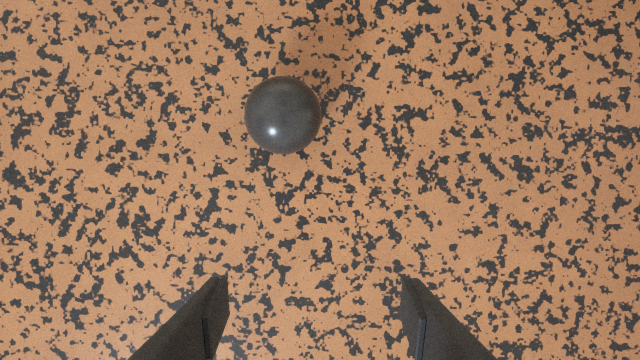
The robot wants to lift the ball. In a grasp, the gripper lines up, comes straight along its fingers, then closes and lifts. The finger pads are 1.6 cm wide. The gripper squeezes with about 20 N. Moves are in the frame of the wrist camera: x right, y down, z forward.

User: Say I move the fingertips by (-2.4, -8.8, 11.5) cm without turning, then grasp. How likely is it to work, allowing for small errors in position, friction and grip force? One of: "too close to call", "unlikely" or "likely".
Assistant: likely
